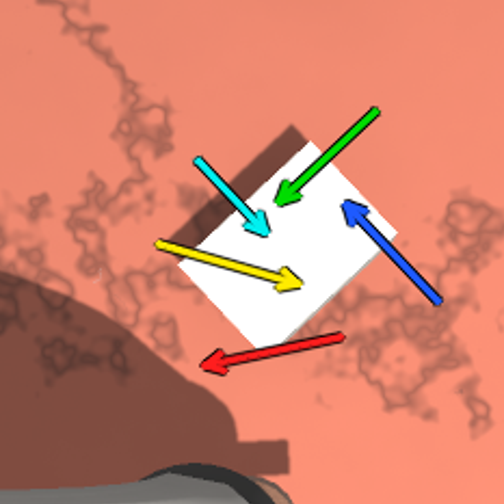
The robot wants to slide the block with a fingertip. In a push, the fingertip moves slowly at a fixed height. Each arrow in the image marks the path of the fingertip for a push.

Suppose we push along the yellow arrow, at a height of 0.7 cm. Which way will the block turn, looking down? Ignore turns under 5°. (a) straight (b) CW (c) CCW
c
